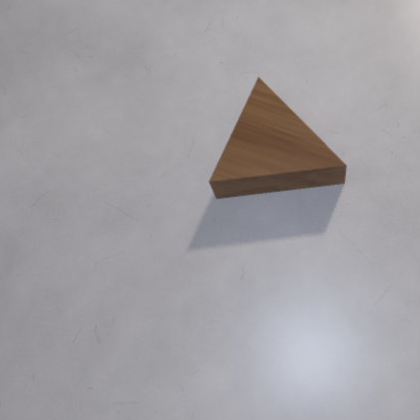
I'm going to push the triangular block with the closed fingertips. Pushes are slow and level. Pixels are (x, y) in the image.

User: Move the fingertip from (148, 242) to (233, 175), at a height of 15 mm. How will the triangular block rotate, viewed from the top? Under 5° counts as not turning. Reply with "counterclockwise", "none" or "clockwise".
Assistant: none
